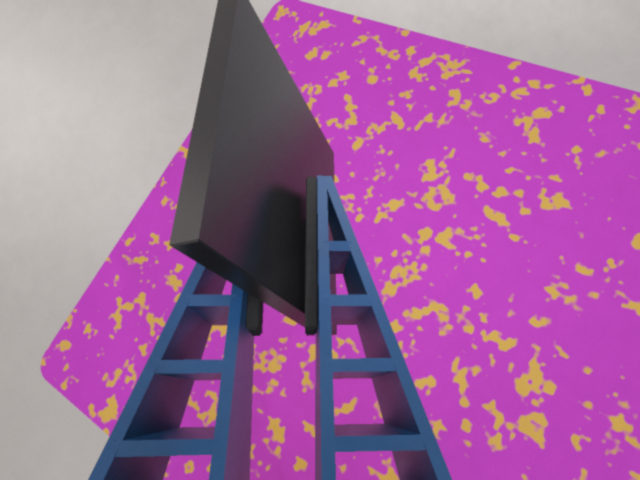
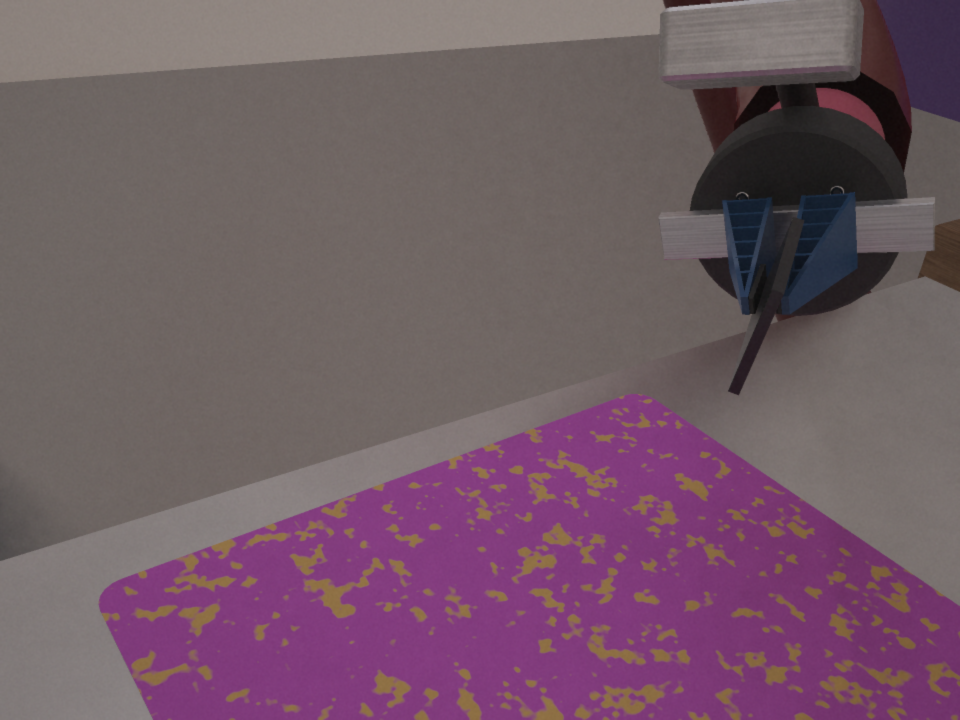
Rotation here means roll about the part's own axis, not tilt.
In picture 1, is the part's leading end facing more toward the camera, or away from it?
away
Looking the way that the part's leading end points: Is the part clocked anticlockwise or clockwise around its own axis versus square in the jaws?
anticlockwise
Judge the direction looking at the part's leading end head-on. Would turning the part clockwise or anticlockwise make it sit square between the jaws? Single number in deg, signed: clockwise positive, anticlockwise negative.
-24
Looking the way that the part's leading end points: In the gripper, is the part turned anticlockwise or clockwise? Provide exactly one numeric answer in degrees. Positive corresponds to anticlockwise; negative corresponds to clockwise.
24
